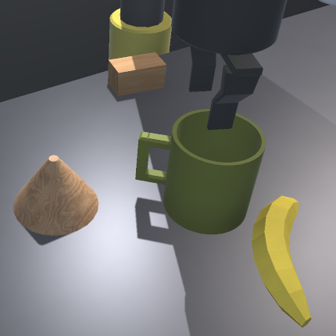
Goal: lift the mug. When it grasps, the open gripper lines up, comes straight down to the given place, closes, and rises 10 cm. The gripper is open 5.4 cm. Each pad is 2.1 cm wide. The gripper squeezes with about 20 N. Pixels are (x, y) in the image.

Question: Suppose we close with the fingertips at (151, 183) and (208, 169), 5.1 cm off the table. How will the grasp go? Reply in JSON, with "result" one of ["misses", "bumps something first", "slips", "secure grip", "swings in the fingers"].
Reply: {"result": "secure grip"}
